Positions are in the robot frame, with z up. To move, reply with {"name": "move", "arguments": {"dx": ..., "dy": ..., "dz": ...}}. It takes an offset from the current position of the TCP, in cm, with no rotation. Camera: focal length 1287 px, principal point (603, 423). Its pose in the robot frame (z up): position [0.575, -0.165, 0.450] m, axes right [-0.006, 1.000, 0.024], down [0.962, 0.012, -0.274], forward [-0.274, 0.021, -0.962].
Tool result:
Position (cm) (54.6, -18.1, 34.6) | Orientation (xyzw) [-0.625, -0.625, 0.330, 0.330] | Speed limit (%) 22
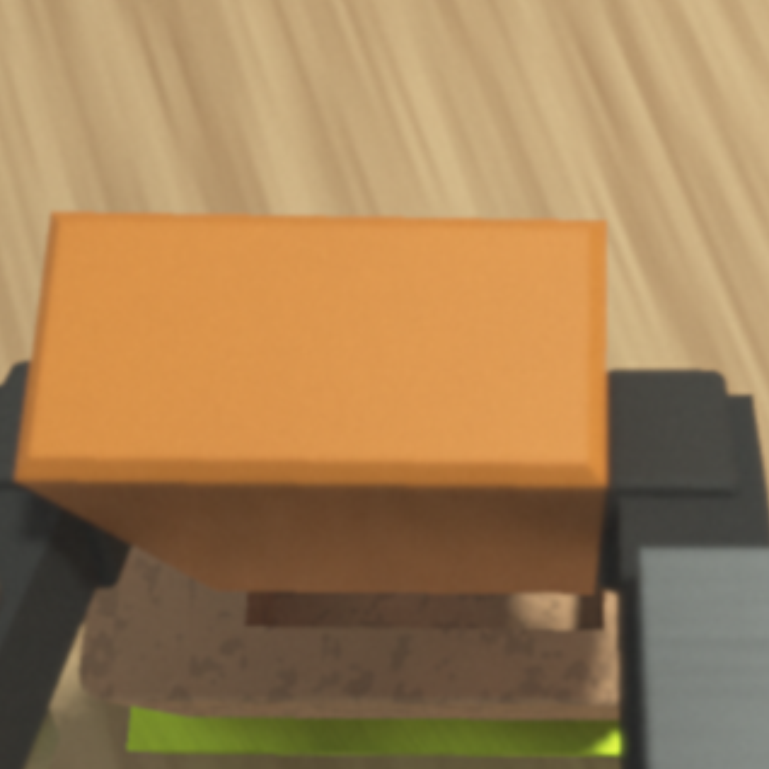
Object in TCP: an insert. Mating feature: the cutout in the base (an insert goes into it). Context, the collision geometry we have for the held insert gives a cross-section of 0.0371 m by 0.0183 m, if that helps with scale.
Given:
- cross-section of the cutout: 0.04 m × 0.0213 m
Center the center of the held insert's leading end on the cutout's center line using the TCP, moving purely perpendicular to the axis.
{"name": "move", "arguments": {"dx": 0.0, "dy": 0.0, "dz": 0.0}}
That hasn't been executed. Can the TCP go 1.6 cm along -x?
{"name": "move", "arguments": {"dx": -1.6, "dy": 0.0, "dz": 0.0}}
